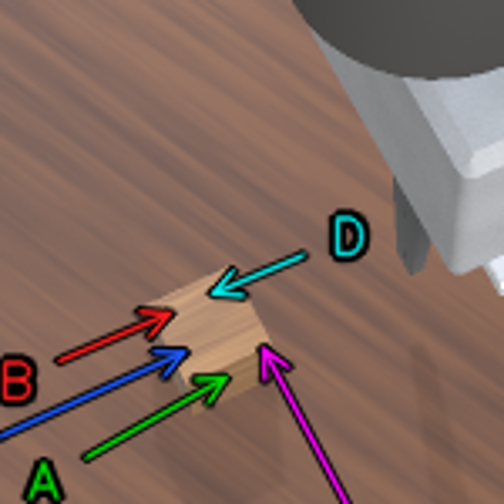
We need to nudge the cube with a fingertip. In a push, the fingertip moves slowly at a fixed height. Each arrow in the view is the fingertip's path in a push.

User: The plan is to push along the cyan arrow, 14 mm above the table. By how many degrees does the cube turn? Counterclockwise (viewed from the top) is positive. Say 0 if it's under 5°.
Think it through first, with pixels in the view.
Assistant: The push goes from (303, 255) to (213, 293).
In the view, it goes mostly left.
The center of mass is at (211, 341).
The push's line passes above the center of mass.
Pushing left, above the center of mass, turns it counterclockwise.
Answer: 16
